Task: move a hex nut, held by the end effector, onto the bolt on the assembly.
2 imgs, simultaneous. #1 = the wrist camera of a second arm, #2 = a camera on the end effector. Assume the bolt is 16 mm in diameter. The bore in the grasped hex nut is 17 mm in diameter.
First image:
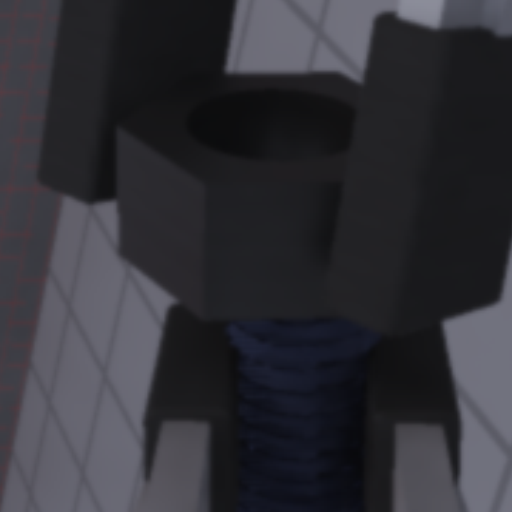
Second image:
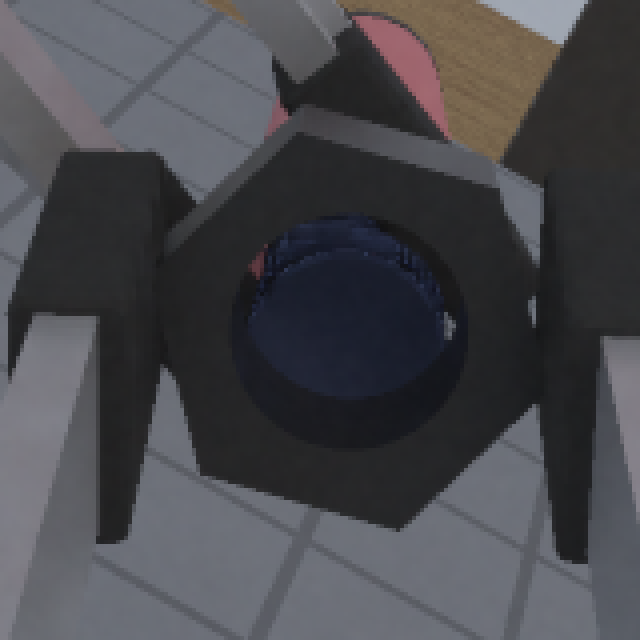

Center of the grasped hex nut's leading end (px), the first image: (273, 253)
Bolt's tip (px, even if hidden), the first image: (308, 239)
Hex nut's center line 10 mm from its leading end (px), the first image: (276, 158)
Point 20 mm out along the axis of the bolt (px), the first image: (314, 49)
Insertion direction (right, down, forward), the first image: [-0.03, 0.92, 0.38]
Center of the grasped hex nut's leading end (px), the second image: (350, 288)
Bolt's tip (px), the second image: (345, 351)
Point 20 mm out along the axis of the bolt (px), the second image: (341, 422)
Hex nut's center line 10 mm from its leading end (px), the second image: (349, 320)
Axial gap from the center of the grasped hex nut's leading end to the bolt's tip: 0.3 mm
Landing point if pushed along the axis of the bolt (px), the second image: (350, 288)
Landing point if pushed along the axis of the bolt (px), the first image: (273, 256)
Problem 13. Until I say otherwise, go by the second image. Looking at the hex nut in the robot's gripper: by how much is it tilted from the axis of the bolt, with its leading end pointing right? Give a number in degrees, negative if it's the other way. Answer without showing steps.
0
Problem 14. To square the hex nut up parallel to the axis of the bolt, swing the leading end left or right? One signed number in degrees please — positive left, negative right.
0
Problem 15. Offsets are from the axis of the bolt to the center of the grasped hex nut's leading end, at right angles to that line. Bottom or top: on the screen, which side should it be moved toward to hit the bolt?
bottom
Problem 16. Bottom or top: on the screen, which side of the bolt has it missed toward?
top
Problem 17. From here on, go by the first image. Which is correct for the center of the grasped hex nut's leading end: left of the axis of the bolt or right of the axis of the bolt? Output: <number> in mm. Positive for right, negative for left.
-3.3
